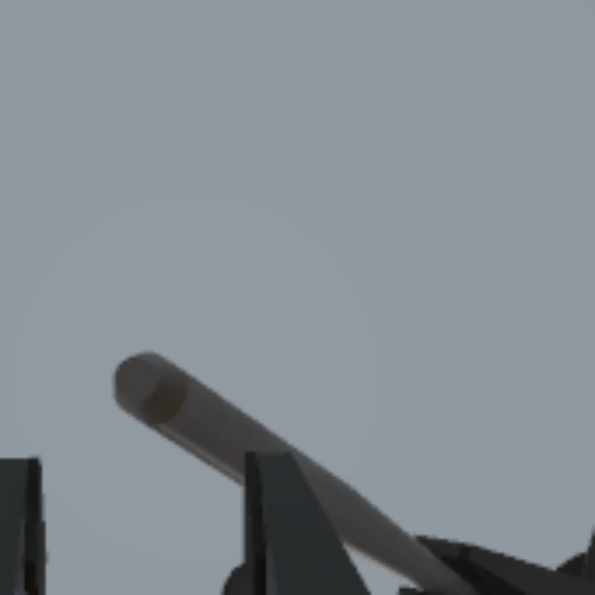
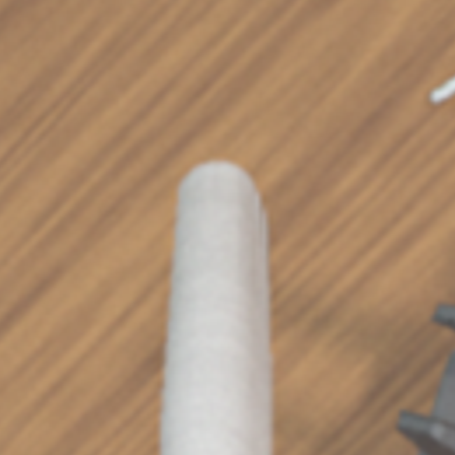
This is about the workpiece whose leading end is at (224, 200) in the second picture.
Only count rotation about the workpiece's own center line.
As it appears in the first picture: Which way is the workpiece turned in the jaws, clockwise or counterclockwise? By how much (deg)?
20.0° clockwise
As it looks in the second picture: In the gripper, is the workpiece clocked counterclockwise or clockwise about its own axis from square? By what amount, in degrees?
20.0° counterclockwise
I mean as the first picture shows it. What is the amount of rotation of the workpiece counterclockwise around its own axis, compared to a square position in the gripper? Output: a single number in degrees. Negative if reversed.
-20.0
